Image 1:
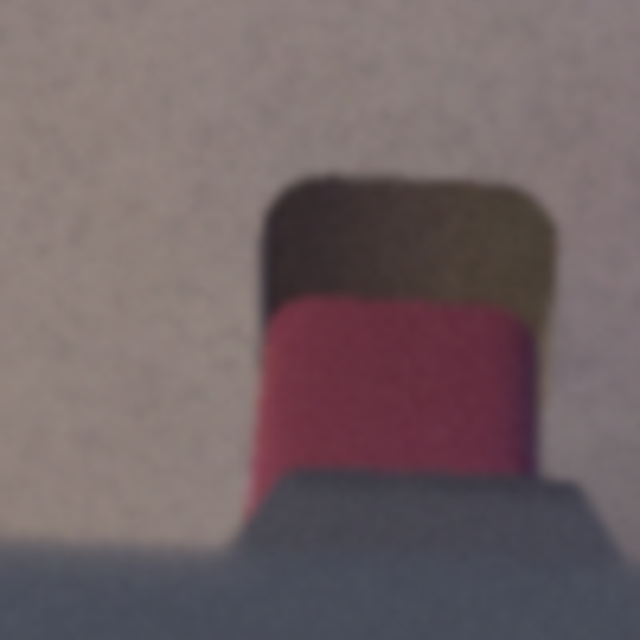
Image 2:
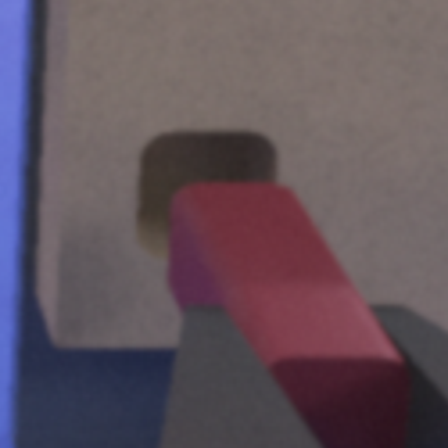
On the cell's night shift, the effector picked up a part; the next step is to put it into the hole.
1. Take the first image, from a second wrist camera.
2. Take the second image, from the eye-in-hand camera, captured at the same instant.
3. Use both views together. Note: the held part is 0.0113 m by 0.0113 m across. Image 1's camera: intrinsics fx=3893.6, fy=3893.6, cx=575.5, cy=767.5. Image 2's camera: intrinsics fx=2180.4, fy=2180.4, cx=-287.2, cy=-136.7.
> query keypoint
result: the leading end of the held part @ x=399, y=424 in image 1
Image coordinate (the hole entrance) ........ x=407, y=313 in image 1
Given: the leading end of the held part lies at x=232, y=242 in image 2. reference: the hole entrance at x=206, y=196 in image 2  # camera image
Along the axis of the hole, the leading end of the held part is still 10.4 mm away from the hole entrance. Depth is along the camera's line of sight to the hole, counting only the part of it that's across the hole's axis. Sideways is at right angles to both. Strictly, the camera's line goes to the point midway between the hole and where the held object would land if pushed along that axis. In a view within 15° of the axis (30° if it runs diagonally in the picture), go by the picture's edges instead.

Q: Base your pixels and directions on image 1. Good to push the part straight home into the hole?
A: Yes. It's lined up and straight, so push it straight in.

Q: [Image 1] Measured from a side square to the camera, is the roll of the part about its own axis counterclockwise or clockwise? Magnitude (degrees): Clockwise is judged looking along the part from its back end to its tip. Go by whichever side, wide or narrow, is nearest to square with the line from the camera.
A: counterclockwise, 1 deg

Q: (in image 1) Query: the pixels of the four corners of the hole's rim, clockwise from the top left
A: x=261, y=170, x=562, y=184, x=546, y=449, x=258, y=436

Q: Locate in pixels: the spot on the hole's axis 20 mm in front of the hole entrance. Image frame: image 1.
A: x=394, y=539

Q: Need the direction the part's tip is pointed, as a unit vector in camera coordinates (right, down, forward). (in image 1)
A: [-0.01, -0.54, 0.84]

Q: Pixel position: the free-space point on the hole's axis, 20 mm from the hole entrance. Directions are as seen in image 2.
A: x=258, y=291

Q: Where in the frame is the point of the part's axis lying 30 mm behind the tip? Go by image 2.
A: x=323, y=411

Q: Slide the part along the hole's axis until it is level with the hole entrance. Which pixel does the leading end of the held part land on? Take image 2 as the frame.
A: x=207, y=195

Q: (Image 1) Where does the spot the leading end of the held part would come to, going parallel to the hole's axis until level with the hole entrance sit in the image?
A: x=406, y=312
